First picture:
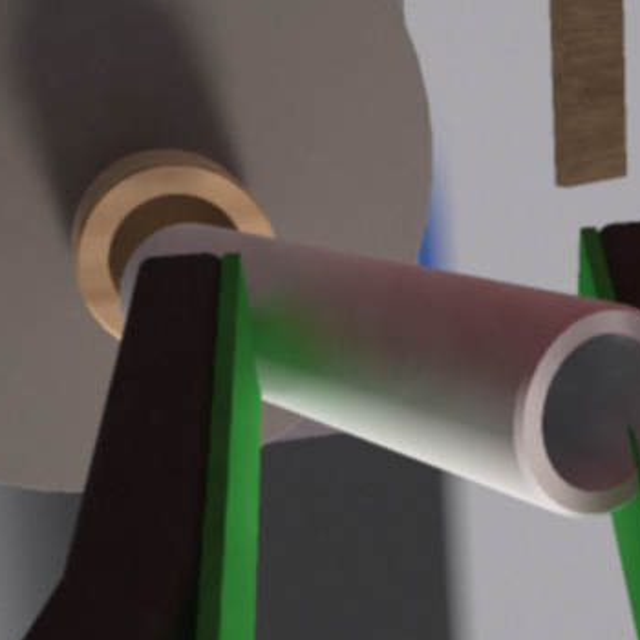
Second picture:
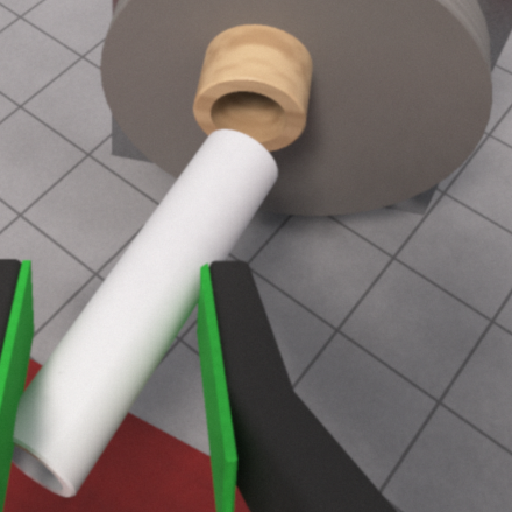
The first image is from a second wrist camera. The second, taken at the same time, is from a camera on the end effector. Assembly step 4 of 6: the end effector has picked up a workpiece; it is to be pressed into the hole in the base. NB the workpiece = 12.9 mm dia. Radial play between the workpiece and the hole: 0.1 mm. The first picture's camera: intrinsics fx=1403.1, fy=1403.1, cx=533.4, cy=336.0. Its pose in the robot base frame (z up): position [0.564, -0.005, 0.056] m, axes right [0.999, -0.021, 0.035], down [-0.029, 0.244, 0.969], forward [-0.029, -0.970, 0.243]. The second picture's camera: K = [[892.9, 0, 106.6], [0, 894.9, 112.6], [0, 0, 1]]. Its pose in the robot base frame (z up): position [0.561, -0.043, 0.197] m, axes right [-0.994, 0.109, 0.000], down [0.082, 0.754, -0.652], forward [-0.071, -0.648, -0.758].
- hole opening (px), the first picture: (178, 260)
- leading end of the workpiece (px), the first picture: (188, 294)
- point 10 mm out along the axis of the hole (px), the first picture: (188, 279)
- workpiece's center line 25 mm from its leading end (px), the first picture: (326, 333)
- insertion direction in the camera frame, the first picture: [-0.32, -0.22, 0.92]
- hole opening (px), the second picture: (248, 117)
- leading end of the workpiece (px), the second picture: (241, 159)
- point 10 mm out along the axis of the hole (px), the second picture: (240, 162)
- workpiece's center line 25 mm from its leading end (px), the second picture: (162, 274)
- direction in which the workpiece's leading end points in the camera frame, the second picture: [0.54, -0.65, 0.53]
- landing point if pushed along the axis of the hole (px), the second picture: (249, 112)
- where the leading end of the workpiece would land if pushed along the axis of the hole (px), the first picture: (178, 273)
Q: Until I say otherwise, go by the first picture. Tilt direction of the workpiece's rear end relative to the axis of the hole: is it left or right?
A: right
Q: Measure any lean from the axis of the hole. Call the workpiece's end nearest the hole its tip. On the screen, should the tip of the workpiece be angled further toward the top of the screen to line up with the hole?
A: Yes
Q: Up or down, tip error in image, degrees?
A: Down 2°
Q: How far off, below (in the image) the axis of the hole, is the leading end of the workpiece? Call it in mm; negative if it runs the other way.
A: 1.3
